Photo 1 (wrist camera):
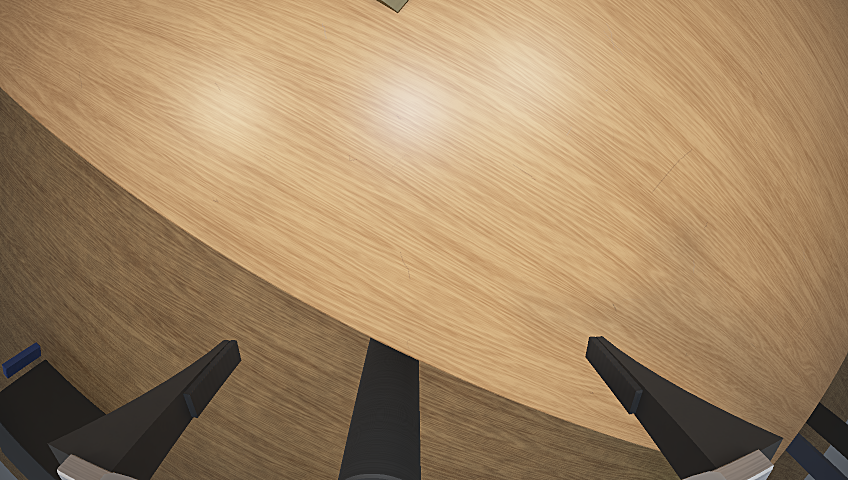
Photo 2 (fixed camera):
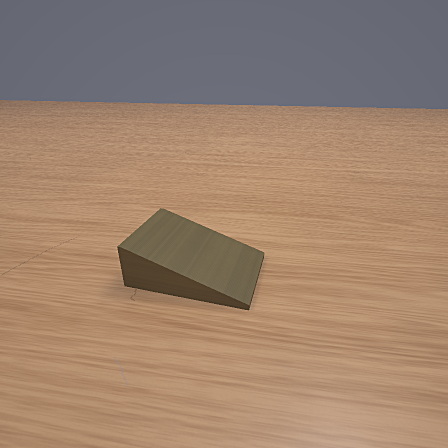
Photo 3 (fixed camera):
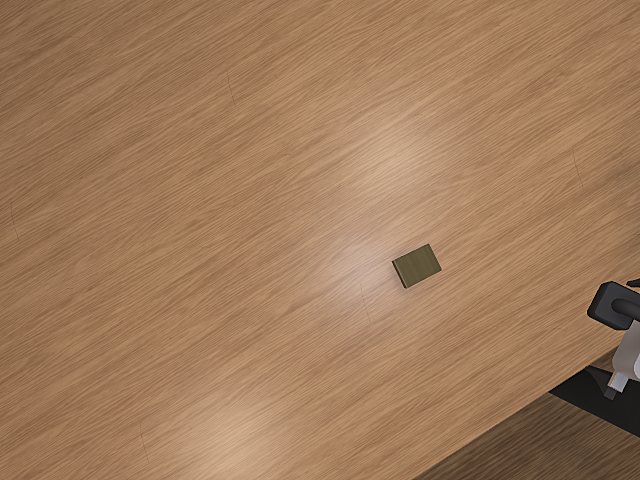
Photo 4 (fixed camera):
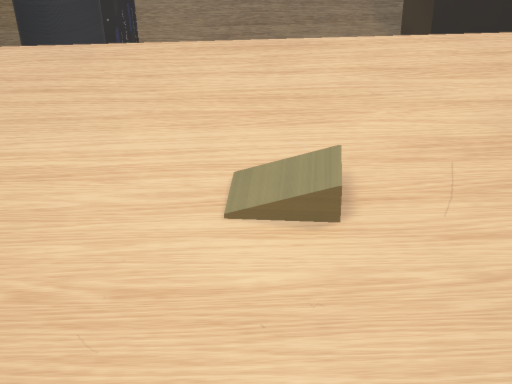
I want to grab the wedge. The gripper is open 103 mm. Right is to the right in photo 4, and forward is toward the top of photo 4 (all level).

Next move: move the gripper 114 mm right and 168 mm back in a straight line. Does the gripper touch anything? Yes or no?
No
